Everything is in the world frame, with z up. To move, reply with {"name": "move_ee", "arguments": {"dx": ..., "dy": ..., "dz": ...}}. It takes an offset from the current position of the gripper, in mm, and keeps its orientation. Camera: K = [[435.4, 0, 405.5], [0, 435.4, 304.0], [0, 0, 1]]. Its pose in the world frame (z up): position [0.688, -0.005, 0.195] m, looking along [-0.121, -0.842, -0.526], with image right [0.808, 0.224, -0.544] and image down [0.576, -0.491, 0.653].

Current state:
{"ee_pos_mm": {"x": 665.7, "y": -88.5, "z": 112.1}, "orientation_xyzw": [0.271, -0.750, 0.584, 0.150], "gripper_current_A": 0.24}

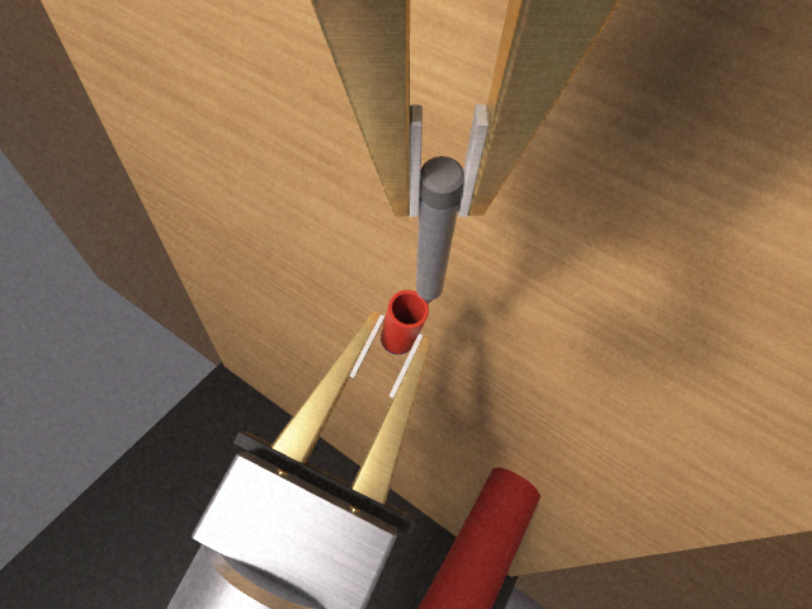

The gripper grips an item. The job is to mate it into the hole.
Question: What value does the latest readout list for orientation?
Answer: [0.271, -0.750, 0.584, 0.150]
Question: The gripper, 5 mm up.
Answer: {"name": "move_ee", "arguments": {"dx": 0.0, "dy": 0.0, "dz": 5.0}}
